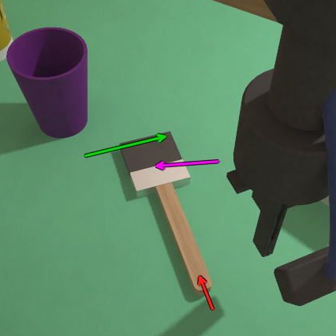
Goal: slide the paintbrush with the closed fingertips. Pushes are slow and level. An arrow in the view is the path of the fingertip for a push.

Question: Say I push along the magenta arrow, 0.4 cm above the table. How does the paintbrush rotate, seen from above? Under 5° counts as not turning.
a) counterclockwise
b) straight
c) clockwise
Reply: a
